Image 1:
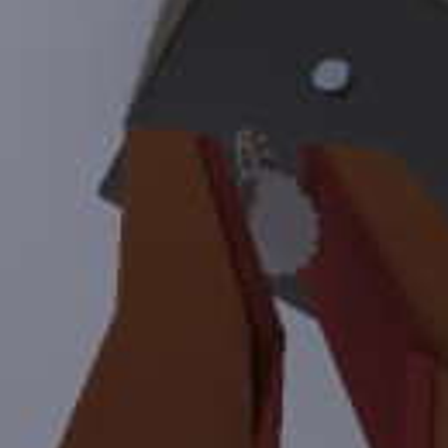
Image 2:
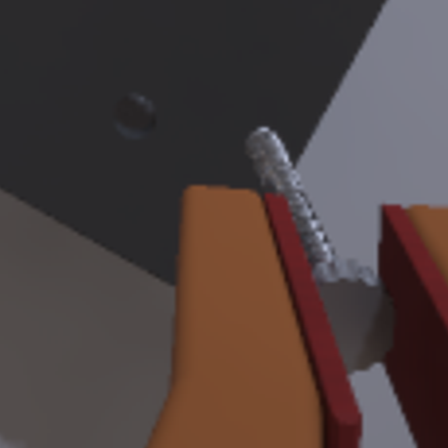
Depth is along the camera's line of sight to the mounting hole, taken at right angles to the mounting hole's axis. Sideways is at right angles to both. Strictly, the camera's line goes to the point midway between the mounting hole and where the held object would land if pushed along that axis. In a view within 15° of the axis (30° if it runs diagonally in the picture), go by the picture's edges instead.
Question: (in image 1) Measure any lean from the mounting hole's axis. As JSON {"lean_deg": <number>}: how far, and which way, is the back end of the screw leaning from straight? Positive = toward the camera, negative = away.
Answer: {"lean_deg": 10.3}
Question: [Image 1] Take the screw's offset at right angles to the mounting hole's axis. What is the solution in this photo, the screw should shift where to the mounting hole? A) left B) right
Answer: B
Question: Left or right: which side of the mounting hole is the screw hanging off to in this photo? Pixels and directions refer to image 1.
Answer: left
